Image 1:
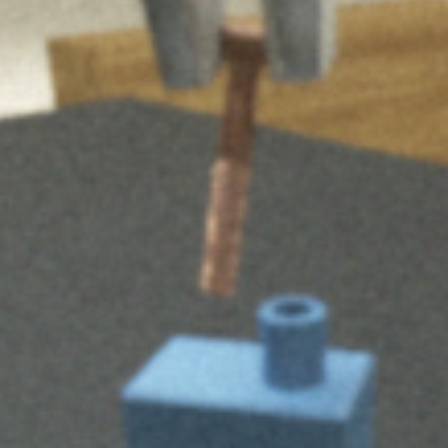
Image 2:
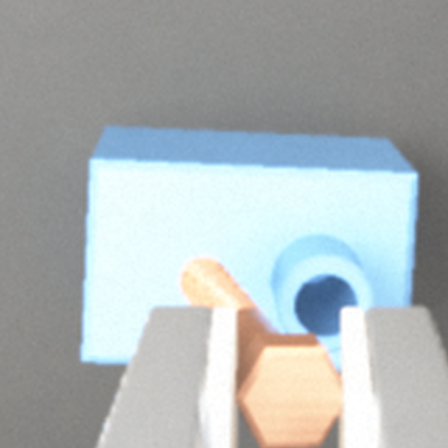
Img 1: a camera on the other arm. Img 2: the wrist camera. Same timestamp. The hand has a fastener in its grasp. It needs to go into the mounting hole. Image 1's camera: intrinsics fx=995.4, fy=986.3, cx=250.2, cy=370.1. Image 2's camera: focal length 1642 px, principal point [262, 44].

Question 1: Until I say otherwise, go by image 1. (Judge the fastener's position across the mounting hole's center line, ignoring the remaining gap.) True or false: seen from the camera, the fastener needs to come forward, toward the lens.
True

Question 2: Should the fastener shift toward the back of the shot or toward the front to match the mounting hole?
Toward the front

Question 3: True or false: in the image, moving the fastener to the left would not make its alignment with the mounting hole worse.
False

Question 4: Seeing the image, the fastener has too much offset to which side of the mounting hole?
The left

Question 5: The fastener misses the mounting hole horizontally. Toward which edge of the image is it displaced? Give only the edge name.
left

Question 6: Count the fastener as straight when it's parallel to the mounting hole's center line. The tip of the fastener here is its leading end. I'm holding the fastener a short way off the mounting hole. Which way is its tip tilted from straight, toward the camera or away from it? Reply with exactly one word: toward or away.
away

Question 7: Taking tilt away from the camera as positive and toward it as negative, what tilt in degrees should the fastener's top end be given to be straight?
+3°

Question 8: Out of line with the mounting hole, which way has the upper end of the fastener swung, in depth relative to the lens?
Toward the lens

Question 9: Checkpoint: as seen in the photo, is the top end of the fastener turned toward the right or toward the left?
right

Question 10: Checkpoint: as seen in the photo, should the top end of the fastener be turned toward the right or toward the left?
left

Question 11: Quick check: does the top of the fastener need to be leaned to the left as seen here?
Yes.
